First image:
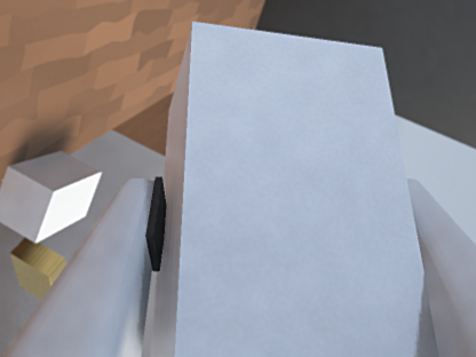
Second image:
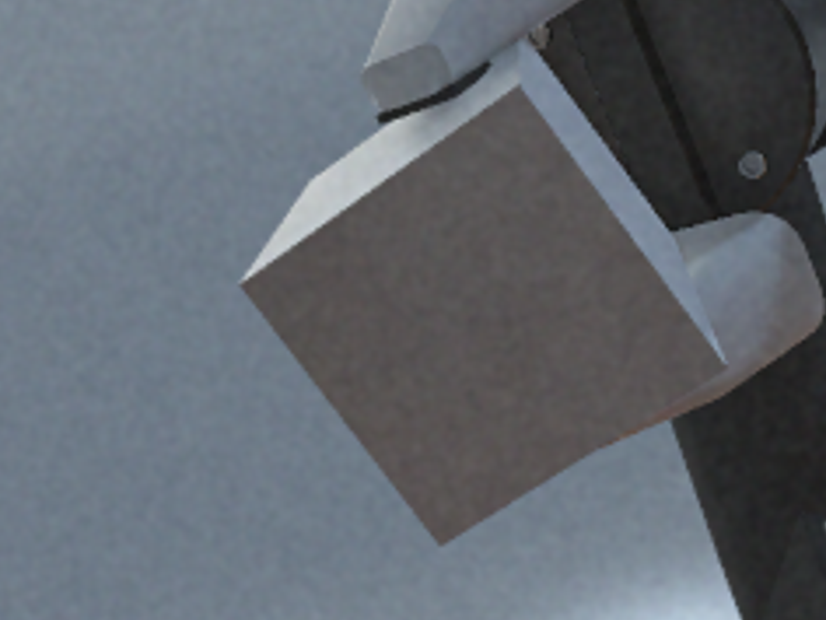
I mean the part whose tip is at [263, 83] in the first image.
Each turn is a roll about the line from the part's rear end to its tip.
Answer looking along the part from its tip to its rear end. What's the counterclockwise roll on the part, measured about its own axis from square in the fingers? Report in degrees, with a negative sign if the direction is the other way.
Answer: +13
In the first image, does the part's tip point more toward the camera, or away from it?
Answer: Away
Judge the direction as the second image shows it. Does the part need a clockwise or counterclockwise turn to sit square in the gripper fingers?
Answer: Clockwise
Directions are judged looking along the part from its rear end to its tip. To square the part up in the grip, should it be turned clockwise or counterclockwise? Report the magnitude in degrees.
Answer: Counterclockwise, 13 degrees
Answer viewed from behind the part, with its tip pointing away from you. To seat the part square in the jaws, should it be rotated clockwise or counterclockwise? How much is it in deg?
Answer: Counterclockwise, 13 degrees
